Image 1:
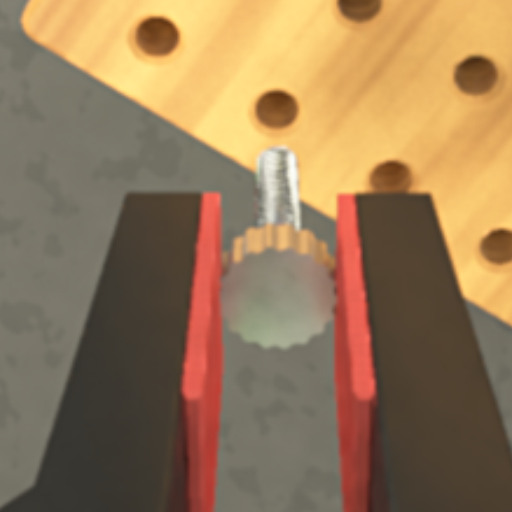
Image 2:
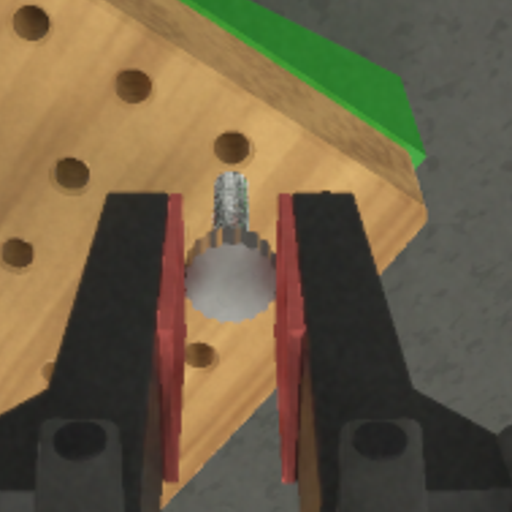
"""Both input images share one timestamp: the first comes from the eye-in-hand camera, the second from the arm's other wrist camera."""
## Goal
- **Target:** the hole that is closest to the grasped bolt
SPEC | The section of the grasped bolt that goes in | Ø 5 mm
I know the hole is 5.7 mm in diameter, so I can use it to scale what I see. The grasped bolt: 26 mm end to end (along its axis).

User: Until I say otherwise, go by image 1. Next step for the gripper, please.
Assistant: It's lined up and straight, so push it straight in.

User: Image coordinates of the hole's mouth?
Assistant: [276, 112]

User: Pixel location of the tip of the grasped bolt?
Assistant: [277, 162]

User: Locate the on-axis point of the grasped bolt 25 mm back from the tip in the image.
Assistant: [277, 294]

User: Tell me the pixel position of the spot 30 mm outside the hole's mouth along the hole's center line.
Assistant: [279, 250]

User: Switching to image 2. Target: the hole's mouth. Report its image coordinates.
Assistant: [231, 150]

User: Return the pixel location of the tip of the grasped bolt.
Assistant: [231, 185]

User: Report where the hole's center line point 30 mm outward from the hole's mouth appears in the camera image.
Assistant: [229, 255]

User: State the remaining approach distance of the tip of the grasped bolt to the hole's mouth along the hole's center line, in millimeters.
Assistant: 11.7 mm

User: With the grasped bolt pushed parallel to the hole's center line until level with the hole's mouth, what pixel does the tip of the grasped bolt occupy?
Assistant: [231, 148]

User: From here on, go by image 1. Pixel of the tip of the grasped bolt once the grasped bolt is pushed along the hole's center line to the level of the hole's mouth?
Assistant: [276, 115]
